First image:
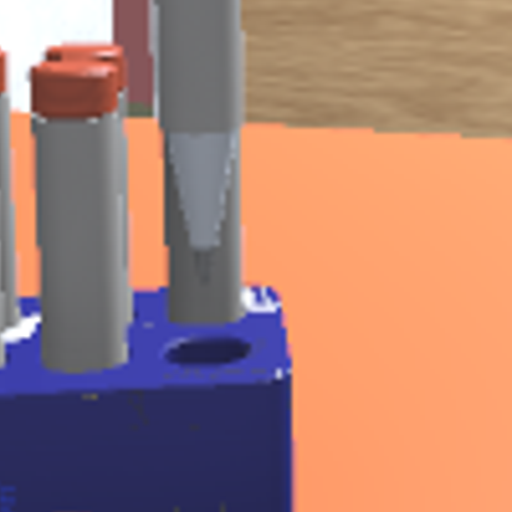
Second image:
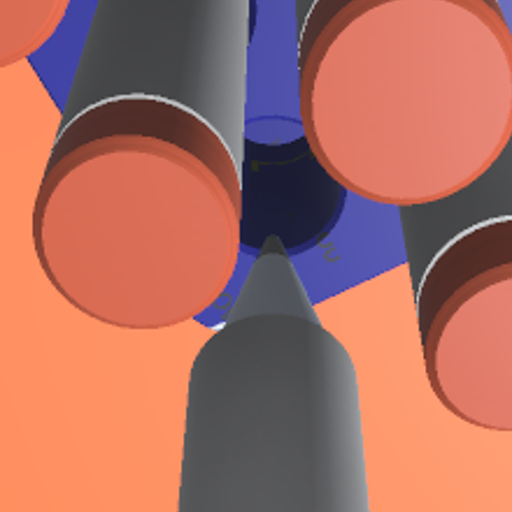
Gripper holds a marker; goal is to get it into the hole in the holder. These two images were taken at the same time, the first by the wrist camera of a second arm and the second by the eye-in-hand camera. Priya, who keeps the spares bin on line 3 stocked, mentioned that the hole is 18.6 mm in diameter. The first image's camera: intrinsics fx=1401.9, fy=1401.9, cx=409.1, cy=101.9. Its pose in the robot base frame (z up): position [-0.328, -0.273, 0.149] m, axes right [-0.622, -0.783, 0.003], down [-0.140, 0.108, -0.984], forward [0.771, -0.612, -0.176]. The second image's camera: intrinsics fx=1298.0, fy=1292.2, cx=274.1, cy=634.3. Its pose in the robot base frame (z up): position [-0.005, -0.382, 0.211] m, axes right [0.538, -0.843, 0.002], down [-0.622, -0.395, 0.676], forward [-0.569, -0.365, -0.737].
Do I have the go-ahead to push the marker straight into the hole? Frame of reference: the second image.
Yes. It's lined up and straight, so slide it straight in.
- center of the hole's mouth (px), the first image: [205, 350]
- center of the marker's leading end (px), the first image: [204, 283]
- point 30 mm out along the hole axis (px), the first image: [202, 219]
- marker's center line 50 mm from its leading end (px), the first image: [199, 58]
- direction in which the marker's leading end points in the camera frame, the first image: [0.00, 0.98, 0.18]
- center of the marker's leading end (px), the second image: [272, 241]
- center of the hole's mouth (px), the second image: [272, 189]
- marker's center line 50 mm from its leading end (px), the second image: [273, 468]
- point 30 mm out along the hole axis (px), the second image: [272, 295]
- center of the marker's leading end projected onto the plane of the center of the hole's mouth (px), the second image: [272, 190]
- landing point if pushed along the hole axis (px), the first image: [206, 350]
